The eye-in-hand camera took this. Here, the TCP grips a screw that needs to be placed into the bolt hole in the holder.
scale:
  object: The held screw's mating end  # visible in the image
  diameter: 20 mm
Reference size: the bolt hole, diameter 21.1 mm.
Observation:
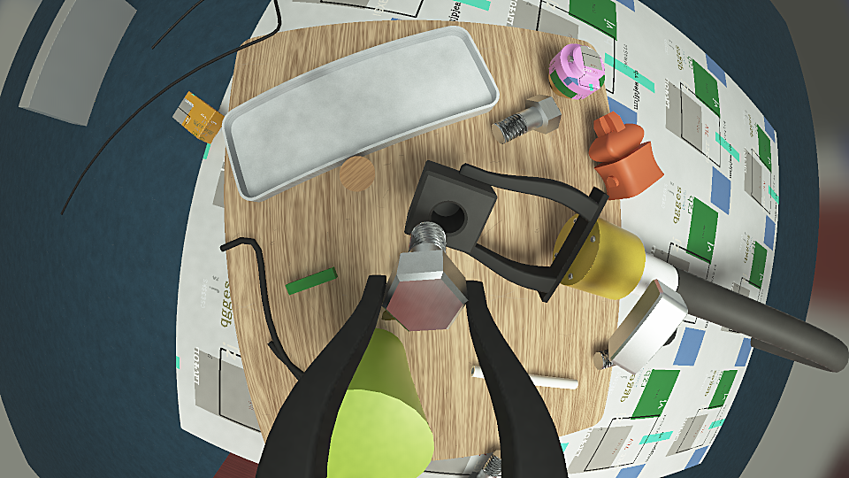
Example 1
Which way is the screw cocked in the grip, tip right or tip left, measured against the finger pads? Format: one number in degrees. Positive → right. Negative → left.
0
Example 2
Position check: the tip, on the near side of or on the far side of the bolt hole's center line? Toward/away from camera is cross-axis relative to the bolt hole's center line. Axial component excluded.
far side
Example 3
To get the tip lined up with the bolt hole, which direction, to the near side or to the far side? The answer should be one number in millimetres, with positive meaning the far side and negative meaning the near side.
-1.9
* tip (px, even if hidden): (428, 236)
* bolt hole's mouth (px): (448, 219)
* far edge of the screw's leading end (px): (429, 250)
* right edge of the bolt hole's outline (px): (464, 218)
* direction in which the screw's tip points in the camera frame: [0.04, -0.48, 0.88]
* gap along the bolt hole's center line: 18.4 mm
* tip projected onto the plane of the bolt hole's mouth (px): (428, 223)
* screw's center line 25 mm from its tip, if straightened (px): (427, 258)
